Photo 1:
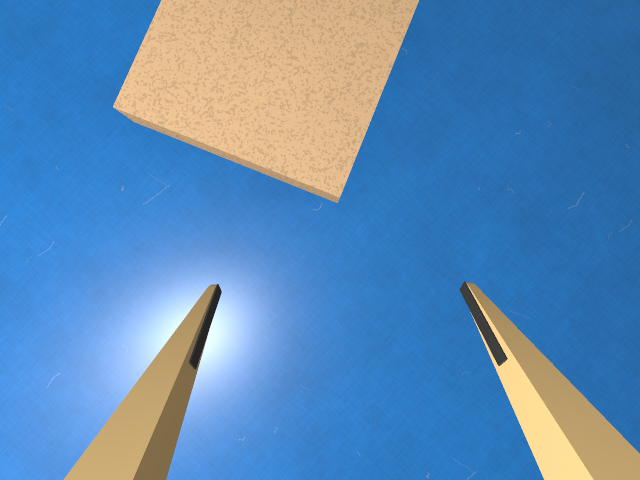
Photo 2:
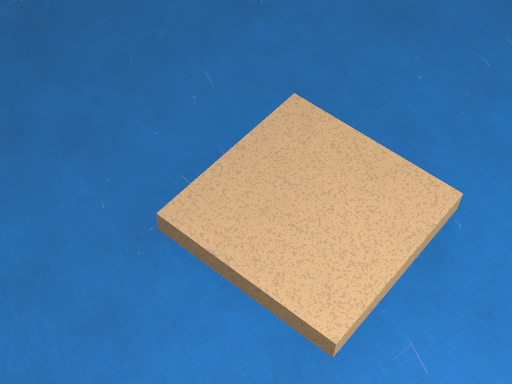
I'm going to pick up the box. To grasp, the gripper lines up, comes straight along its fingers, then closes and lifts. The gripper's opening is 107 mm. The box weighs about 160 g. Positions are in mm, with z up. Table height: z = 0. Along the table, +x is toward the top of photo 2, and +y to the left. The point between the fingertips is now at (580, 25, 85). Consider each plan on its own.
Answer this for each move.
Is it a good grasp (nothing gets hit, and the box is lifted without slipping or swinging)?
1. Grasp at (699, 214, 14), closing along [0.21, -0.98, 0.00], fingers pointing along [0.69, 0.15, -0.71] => No
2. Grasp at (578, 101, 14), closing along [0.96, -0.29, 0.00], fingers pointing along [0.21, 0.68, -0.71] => No
